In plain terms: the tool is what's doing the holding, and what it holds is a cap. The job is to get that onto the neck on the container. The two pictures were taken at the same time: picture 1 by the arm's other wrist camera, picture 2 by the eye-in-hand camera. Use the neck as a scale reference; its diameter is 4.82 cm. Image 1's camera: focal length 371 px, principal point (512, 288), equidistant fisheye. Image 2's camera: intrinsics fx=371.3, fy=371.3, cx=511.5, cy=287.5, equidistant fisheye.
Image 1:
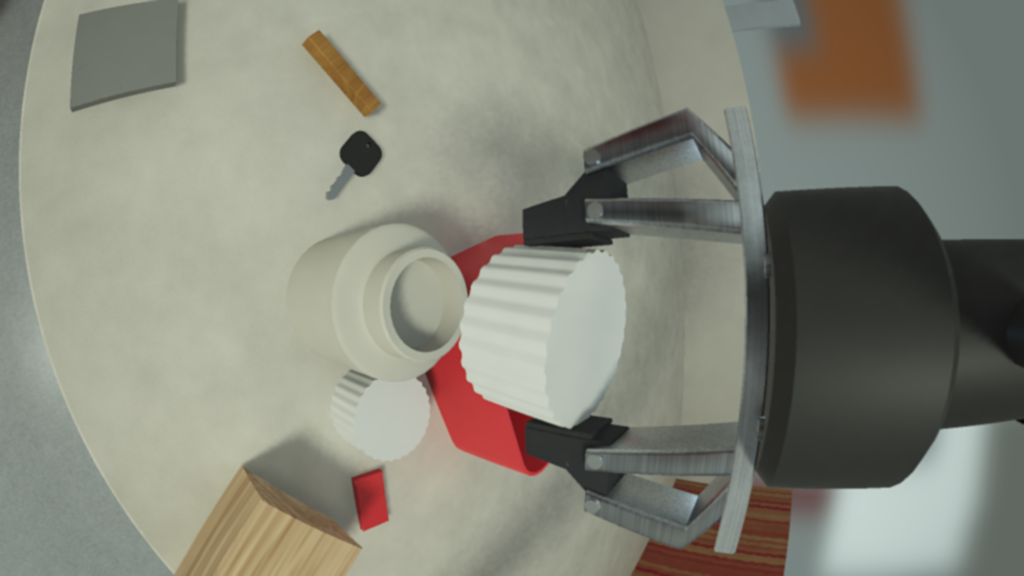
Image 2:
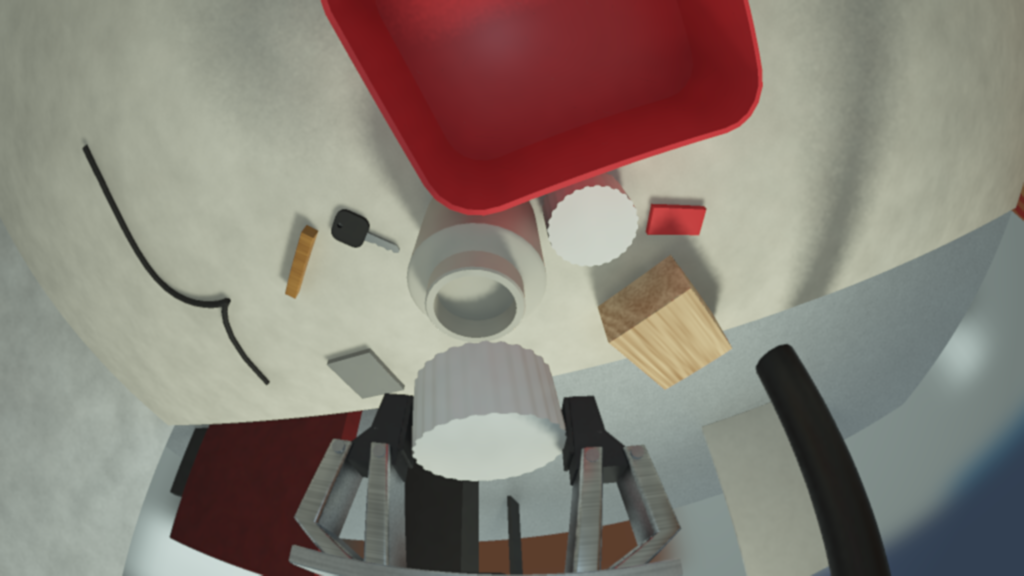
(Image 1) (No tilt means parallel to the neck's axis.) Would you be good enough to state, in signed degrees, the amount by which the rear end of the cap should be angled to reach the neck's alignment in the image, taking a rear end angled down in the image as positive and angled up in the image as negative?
-5°
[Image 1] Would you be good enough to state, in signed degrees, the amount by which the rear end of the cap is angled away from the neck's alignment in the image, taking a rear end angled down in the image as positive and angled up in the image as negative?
+5°
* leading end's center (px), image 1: (516, 325)
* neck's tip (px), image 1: (429, 305)
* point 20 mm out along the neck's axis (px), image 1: (463, 307)
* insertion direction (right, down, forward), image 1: [-0.80, -0.01, 0.60]
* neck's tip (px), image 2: (474, 309)
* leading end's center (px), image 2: (483, 387)
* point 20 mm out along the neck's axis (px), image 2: (473, 340)
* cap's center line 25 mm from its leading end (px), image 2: (489, 444)
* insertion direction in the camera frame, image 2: [-0.04, -0.63, 0.78]
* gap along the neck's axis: 44.9 mm
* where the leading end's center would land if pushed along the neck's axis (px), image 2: (485, 309)
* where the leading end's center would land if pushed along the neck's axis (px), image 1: (428, 316)
